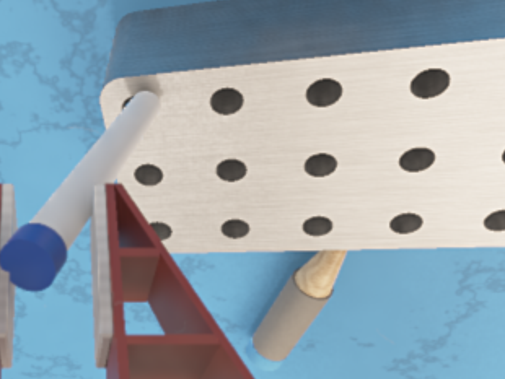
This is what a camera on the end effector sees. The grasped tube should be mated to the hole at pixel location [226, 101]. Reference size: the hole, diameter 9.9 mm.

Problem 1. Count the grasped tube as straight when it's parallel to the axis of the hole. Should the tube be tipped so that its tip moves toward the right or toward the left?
Its tip should move toward the left.
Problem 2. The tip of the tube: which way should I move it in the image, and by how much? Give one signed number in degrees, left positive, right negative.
10°
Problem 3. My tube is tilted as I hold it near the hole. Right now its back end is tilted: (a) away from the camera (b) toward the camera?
b
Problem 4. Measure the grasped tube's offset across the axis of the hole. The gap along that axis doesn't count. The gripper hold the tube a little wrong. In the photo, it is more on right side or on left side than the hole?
Left side
